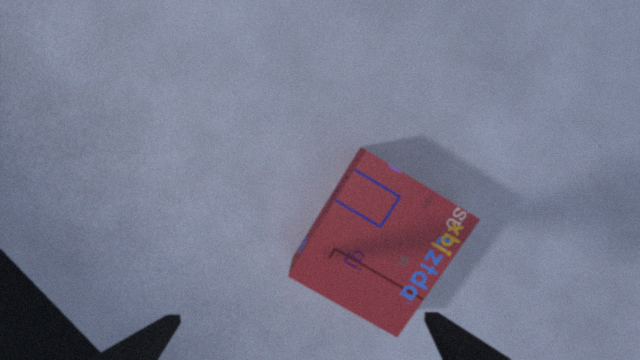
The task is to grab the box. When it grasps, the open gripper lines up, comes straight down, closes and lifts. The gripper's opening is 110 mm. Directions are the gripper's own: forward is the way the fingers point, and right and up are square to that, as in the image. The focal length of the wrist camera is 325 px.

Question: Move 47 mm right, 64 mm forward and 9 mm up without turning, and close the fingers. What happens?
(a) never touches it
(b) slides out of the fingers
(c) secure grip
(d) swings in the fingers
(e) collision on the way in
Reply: c

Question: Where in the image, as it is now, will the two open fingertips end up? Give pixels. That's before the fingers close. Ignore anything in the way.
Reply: (295, 246) and (468, 244)

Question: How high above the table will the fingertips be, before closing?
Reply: 20 mm
